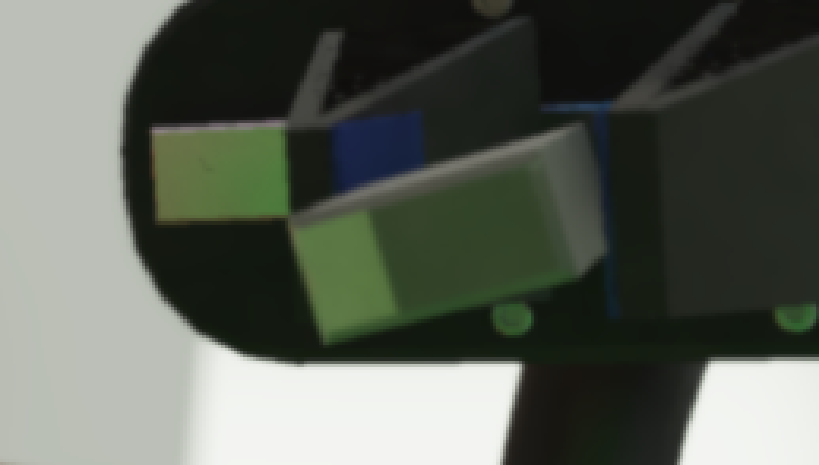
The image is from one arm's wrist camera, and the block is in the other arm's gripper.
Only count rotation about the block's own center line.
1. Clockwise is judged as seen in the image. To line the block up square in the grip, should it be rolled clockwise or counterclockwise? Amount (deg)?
clockwise, 13 deg

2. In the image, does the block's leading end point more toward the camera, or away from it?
toward

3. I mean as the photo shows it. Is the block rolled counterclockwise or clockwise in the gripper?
counterclockwise

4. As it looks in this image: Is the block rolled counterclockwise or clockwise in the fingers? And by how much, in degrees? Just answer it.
counterclockwise, 13 deg
